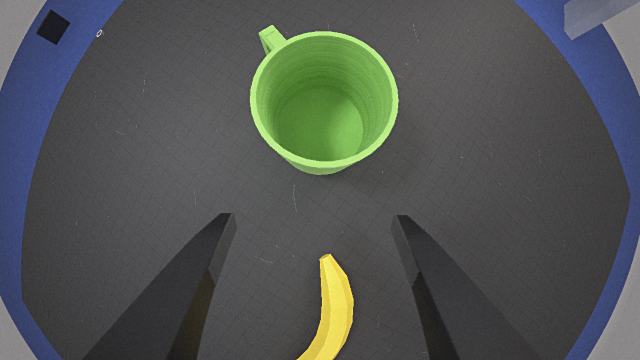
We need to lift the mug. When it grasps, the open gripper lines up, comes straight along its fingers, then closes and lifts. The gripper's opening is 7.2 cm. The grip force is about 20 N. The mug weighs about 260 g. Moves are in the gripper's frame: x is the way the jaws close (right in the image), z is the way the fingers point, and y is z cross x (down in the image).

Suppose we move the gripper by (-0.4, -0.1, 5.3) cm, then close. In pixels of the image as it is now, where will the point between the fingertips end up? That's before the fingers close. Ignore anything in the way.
(308, 166)

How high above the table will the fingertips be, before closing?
7.6 cm

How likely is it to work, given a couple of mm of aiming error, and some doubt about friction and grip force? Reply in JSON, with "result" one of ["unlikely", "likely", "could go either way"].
{"result": "unlikely"}

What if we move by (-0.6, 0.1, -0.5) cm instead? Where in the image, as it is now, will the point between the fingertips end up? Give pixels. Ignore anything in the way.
(299, 232)

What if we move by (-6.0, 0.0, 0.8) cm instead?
(195, 207)

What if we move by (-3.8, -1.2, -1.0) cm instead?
(218, 212)

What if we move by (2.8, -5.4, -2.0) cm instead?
(414, 113)

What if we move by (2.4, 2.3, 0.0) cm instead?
(360, 256)

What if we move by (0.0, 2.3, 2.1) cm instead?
(313, 230)

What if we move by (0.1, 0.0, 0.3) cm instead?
(315, 218)

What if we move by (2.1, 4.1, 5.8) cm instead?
(342, 215)
